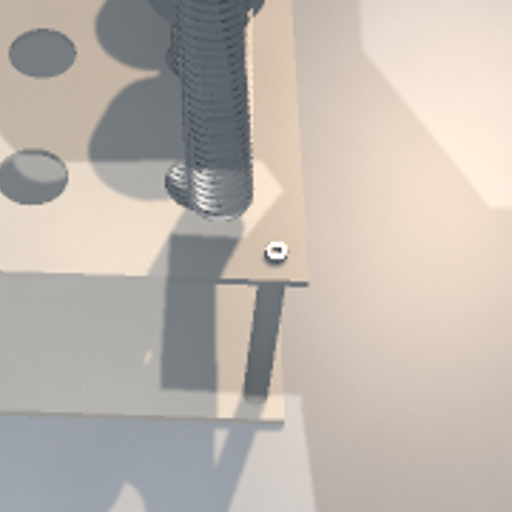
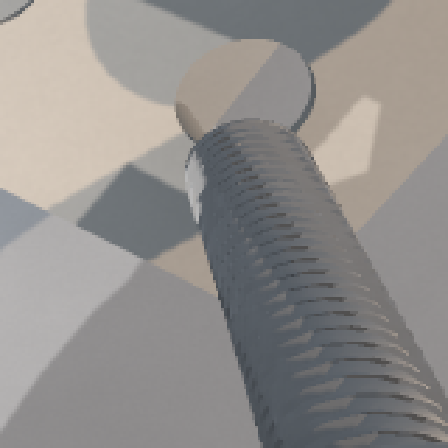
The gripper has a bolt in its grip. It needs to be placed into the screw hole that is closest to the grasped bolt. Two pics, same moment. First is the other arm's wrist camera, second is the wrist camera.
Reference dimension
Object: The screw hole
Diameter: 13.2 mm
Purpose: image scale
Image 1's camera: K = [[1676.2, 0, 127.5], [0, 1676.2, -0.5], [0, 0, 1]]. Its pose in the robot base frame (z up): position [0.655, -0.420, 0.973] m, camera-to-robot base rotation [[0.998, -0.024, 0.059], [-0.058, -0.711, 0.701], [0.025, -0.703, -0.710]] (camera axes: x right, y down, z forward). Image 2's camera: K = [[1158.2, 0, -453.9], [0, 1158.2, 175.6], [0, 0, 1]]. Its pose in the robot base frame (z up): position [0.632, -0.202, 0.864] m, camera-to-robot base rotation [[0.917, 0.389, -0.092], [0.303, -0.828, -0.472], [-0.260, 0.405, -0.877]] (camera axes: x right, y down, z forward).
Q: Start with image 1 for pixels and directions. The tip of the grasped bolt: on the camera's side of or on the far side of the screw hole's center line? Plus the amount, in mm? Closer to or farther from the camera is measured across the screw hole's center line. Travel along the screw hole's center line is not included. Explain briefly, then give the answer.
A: Image 1: tip at (220, 195), screw hole at (200, 182)
Image 2: tip at (246, 168), screw hole at (244, 98)
Let g be the gap along the axis, d the offset away from image 1's camera, and s the offset to the right in image 1
s ≈ 3.8 mm
In image 1 it looks -2.0 mm out along the axis: 0.62 g + 0.78 d - 0.01 s = -2.0
In image 2 it looks -3.9 mm across the axis (right is positive): 0.95 d + 0.32 s = -3.9
Solving: g = 3.6 mm, d = -5.4 mm
=> 5.4 mm to the camera's side
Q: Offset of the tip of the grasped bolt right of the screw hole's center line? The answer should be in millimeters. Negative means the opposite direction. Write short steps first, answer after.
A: Tip at (220, 195), screw hole at (200, 182)
Gap along the axis ≈ 3.6 mm
Pushed straight in, it lands at (219, 208)
Its miss has a component of 21.0 px right
Scale that way ≈ 5.55 px/mm
Offset = 21.0 / 5.55 = 3.8 mm
=> 3.8
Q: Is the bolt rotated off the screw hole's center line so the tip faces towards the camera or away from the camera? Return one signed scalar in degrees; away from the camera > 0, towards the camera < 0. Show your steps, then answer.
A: Tip at (220, 195)
30 mm back along its center line: (216, 88)
If it were straight, that would be at (232, 83)
The difference has a component of 6.3 px towards the camera
At about 4.51 px/mm, that's 6.3 / 4.51 = 1.4 mm
Its tail end leans asin(1.4 / 30) = 3° that way, so its tip points away from the camera
=> 3
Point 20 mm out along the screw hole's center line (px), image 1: (207, 110)
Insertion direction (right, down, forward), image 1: [-0.03, 0.70, 0.71]
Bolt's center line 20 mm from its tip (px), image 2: (281, 254)
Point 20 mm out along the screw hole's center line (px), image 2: (303, 174)
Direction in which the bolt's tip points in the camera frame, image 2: [0.35, -0.39, 0.85]
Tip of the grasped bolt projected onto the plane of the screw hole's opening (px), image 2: (237, 155)
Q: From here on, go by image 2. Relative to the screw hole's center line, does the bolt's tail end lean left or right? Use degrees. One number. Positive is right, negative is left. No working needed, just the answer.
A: -6
